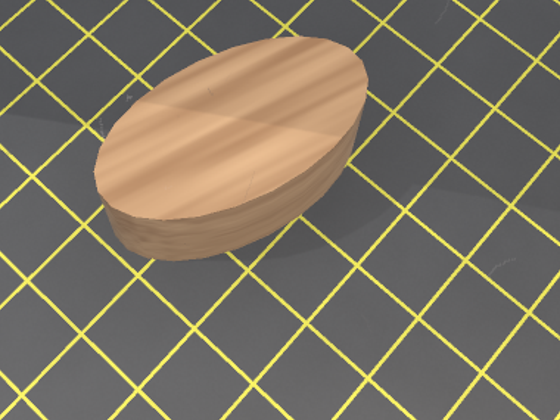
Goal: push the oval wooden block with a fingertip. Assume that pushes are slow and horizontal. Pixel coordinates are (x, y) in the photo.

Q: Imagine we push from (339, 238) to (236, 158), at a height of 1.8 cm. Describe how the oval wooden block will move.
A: It slides along with almost no turn.
